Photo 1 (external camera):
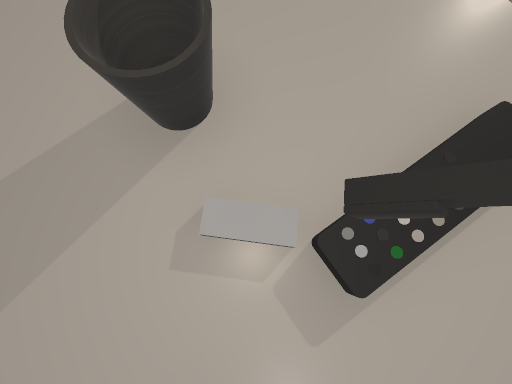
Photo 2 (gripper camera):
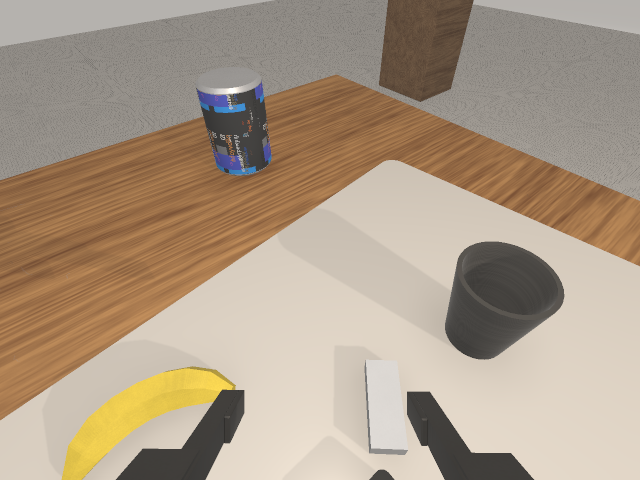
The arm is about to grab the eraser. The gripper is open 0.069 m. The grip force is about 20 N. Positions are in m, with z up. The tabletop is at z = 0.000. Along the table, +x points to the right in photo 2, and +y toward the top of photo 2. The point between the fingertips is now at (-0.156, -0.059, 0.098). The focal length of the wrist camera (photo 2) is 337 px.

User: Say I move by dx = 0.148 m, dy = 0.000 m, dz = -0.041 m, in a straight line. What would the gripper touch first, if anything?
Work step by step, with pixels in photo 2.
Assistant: Path of the gripper's tip: (325, 401) to (616, 429)
Height above the table: 0.098 m to 0.057 m
Nothing is in the way.
Answer: Nothing

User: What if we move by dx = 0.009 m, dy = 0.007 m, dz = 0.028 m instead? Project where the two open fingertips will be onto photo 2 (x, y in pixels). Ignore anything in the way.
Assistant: (259, 355) and (439, 357)

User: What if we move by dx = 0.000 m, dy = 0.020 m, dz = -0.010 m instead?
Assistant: (254, 366) and (395, 367)

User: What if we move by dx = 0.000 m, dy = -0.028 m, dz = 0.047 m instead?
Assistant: (199, 445) and (455, 448)

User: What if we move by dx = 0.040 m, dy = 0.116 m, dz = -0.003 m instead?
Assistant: (331, 222) and (434, 222)

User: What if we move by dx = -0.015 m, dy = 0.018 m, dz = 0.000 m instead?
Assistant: (218, 361) and (366, 362)

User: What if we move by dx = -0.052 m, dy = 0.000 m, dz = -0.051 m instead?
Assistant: (163, 436) and (292, 437)

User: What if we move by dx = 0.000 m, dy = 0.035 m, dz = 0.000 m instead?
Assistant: (255, 328) and (393, 329)
